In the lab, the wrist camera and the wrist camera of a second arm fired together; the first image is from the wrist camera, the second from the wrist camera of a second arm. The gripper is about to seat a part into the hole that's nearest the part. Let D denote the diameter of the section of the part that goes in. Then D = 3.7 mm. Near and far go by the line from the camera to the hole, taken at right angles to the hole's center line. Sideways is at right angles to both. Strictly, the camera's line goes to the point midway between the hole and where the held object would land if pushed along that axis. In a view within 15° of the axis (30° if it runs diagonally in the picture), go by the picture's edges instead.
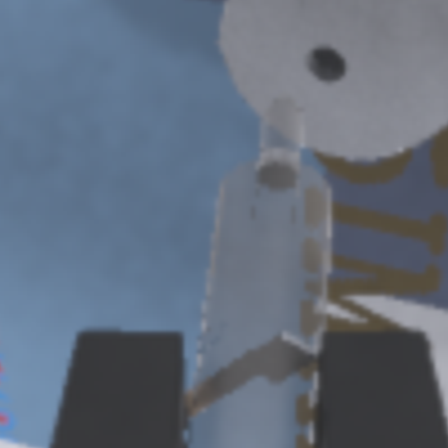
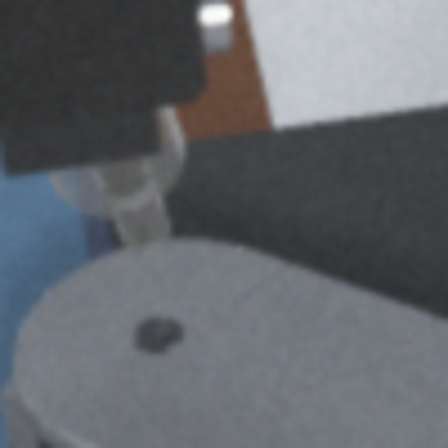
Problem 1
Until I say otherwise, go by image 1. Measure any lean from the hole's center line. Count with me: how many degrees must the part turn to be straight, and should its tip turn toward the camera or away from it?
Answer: 3 degrees, away from the camera.
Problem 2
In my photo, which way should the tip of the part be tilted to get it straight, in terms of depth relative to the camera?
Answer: Away from the camera
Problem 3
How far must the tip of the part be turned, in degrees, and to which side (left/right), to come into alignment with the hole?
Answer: 16 degrees, right
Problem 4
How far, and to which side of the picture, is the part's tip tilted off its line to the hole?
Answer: 16° to the left
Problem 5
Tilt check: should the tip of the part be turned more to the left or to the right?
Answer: right
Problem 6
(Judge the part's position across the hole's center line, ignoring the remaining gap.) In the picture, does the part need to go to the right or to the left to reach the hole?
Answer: It needs to go to the right.
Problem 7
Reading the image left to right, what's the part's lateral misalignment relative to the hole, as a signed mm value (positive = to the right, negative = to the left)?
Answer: -1.8 mm
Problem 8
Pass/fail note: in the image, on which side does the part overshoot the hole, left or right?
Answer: Left
